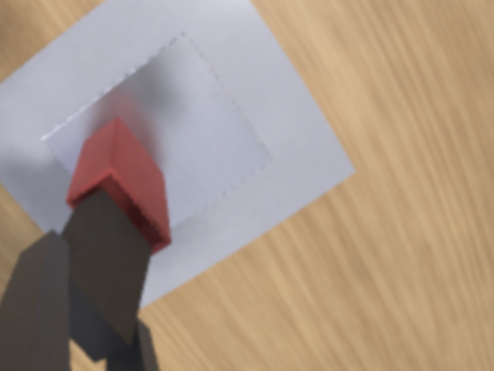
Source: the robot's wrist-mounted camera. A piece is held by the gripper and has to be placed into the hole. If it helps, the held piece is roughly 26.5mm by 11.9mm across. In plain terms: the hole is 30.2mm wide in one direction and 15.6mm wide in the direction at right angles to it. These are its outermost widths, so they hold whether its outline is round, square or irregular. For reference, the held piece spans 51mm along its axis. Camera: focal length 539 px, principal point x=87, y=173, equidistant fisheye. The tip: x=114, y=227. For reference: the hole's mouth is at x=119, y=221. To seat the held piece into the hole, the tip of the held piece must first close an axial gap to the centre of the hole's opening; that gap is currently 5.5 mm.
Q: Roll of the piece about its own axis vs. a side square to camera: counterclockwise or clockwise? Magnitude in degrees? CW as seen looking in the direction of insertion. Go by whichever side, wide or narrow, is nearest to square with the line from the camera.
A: Clockwise, 34 degrees

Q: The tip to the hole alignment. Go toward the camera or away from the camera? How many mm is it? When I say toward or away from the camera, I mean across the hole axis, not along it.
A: Away, 0.4 mm

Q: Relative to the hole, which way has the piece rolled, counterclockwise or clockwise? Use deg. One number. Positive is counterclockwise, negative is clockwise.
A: 1

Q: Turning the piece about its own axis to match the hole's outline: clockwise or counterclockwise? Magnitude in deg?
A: Clockwise, 1 degree

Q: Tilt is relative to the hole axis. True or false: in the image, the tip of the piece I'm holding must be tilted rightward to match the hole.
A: False

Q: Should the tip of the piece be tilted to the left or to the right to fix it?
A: The tip should be tilted to the left.
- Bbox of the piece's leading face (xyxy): [75, 187, 152, 265]
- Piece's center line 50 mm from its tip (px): x=80, y=318
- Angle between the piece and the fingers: 12 degrees
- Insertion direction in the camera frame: [0.09, -0.36, 0.93]
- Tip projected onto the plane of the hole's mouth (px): x=115, y=220
